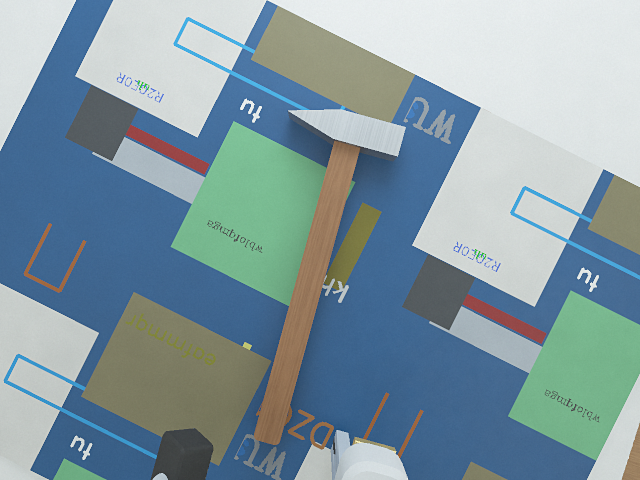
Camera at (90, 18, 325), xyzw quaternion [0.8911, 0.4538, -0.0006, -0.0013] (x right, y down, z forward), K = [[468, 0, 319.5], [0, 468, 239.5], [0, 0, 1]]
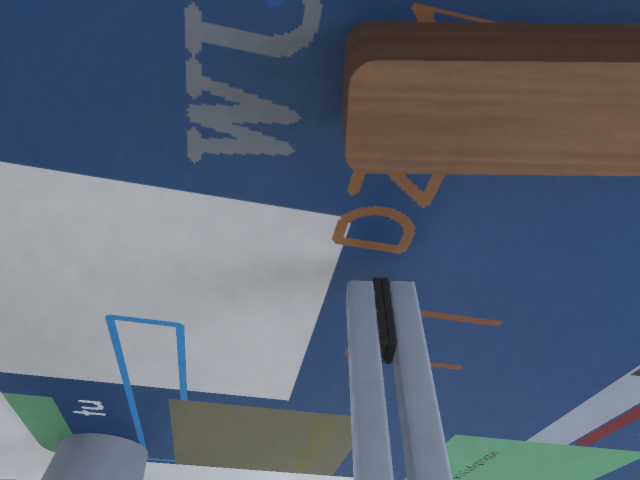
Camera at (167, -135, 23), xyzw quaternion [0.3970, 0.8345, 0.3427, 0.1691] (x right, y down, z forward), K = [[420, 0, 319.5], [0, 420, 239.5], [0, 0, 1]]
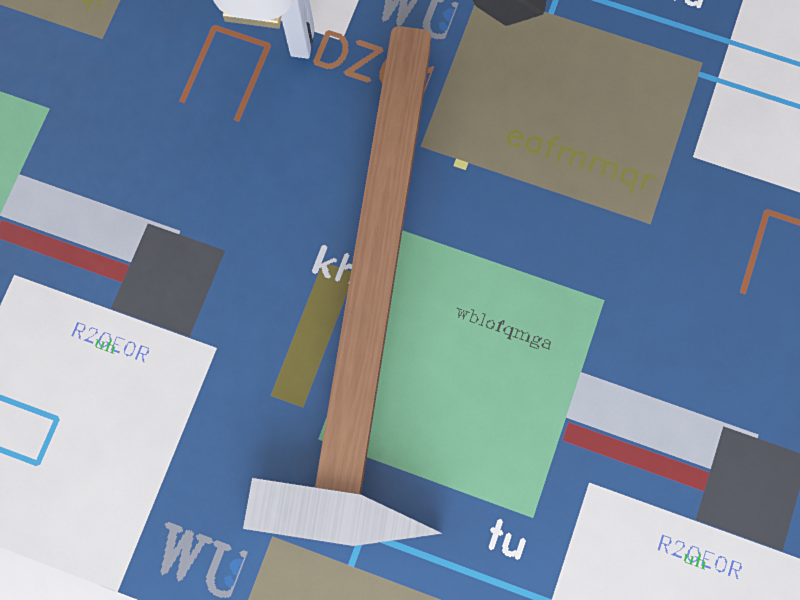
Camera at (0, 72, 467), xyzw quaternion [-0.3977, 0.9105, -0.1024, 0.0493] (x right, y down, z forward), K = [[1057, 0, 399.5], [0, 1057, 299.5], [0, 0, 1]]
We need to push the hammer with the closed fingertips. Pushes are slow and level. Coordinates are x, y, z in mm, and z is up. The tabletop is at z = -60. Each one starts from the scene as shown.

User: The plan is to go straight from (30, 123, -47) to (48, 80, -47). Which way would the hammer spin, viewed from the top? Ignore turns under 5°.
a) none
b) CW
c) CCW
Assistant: a

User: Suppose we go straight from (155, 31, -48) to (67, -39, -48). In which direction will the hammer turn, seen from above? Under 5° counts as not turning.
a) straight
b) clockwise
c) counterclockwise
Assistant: b

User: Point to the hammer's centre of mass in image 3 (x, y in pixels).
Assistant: (335, 474)

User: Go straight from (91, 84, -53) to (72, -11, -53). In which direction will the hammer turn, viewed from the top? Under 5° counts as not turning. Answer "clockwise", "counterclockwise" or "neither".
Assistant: clockwise

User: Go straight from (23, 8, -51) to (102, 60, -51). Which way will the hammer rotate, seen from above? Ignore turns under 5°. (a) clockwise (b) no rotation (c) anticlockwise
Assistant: c

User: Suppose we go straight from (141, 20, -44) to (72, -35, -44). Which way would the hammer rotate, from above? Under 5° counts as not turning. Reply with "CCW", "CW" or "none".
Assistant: CW

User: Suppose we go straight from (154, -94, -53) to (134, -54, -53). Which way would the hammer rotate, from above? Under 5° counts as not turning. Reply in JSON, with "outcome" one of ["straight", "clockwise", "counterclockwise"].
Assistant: {"outcome": "straight"}

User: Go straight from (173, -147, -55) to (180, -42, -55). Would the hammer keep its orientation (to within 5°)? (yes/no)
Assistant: no

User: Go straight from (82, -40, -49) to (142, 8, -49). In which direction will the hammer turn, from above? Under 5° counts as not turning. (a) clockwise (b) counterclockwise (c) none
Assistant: b

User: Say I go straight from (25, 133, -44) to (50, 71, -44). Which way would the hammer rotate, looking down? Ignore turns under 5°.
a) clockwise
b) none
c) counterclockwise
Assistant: b
